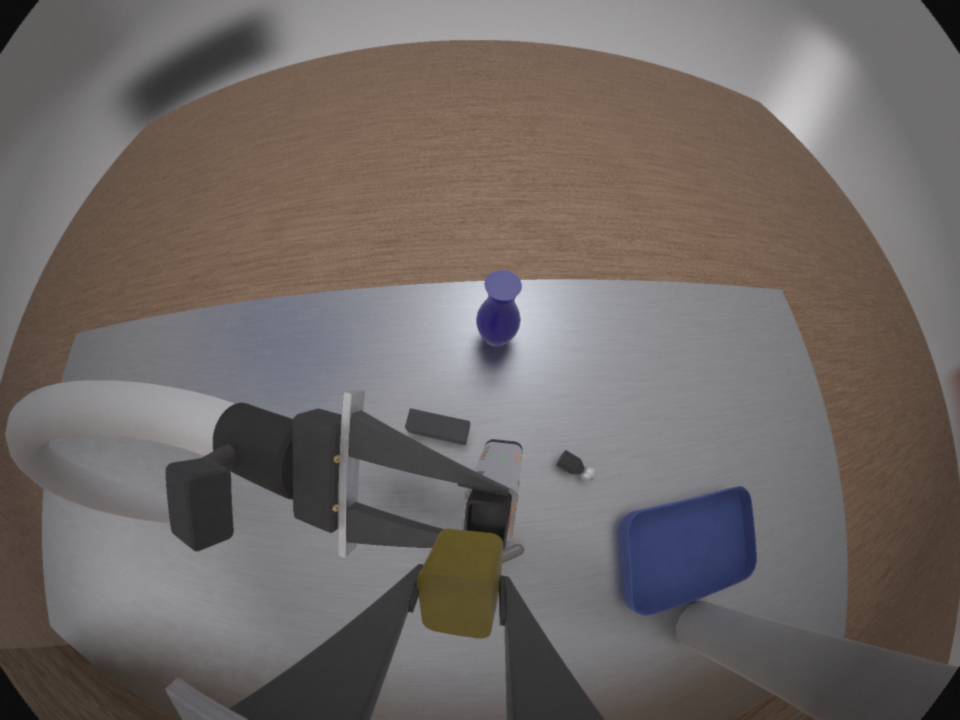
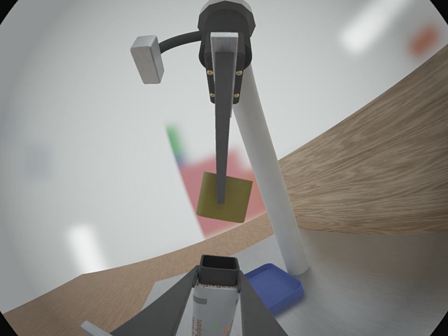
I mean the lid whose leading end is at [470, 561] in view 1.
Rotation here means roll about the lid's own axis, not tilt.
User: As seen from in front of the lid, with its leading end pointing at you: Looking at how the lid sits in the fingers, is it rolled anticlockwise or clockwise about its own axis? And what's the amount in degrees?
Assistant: 6.9 degrees clockwise
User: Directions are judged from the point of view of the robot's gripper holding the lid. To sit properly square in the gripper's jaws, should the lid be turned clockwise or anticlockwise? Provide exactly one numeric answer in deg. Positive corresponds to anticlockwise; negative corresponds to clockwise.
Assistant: -6.9
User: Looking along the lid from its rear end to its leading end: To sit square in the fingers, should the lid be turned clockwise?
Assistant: yes
